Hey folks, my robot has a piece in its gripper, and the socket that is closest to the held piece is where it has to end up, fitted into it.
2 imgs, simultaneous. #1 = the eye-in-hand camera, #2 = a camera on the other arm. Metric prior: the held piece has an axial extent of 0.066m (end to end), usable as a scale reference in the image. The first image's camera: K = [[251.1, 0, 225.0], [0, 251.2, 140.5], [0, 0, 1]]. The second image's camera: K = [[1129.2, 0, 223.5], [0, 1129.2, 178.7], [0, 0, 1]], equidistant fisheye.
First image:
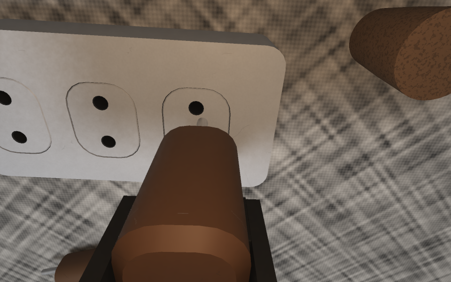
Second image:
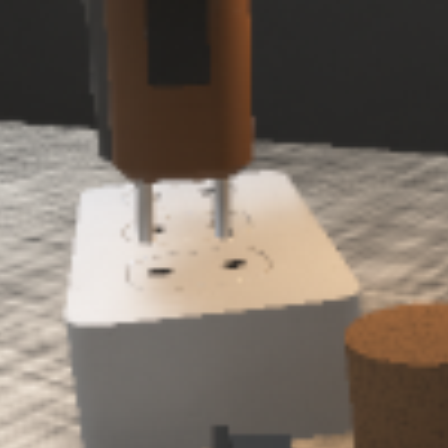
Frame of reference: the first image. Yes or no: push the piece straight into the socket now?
No. Swing the piece's tail end 3° farther from the camera, pivoting on its tip. Shift the piece 0.4 cm left and 0.2 cm closer to the camera. Then guide it straight in.
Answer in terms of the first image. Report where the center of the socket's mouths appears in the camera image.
[196, 128]
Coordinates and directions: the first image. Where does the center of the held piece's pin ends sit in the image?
[202, 142]
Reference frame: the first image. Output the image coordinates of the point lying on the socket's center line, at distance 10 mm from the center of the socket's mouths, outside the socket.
[193, 139]
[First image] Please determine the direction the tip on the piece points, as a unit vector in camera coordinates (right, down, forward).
[-0.02, -0.46, 0.89]
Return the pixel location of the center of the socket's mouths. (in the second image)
[197, 268]
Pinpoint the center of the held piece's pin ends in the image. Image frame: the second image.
[185, 240]
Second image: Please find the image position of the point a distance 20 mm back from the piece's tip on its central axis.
[182, 162]
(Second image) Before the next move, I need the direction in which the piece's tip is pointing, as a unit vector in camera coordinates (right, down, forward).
[0.03, 0.97, 0.24]
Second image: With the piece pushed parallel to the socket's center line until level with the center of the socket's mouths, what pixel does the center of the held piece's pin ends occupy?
[188, 273]
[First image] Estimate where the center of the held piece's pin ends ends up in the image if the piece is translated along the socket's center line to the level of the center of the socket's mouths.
[203, 133]
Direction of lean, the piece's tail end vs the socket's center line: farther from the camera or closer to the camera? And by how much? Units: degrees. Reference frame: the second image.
1° closer
